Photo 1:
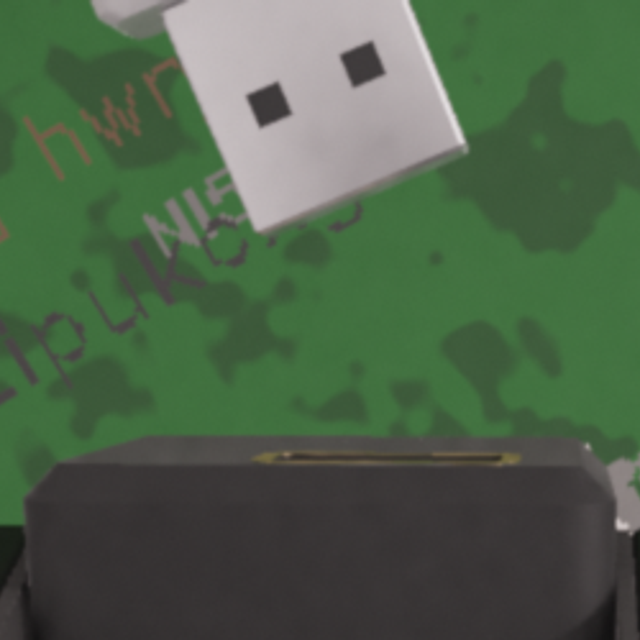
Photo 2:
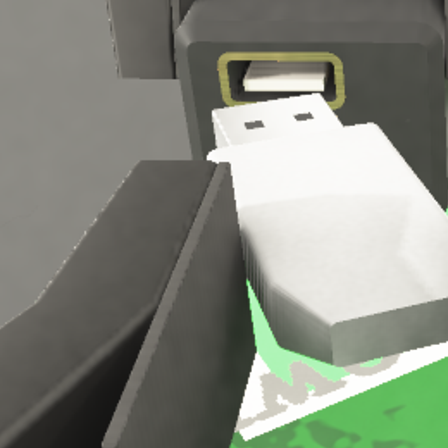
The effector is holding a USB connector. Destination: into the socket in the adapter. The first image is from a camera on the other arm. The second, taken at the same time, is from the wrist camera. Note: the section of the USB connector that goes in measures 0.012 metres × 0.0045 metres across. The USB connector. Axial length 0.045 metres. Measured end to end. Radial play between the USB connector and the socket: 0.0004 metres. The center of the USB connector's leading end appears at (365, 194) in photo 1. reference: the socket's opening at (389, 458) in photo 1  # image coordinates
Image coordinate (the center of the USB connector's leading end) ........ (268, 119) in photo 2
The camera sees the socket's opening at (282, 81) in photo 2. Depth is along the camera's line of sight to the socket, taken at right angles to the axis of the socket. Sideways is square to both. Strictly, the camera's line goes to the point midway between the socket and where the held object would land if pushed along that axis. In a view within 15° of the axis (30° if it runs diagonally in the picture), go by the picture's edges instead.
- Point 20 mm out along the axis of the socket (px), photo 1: (380, 81)
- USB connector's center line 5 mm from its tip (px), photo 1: (326, 102)
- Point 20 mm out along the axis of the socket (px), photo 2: (254, 157)
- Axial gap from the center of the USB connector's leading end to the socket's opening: 14.1 mm
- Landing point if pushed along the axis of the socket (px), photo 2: (287, 68)
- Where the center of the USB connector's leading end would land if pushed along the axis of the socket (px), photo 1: (372, 460)
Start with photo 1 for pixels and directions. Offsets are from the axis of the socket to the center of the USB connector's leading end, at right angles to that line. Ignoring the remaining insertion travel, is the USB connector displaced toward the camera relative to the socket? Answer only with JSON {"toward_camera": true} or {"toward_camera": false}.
{"toward_camera": true}
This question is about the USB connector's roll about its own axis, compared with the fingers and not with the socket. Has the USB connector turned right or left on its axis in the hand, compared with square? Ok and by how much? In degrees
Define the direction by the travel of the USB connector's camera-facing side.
0°
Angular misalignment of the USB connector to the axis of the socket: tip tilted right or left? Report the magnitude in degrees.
22° right
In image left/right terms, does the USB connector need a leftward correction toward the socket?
No
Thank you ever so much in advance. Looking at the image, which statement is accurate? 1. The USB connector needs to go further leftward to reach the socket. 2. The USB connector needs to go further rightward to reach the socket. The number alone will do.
2
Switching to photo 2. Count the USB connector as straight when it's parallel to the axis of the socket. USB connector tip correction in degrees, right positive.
20
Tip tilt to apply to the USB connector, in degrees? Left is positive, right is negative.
-20°
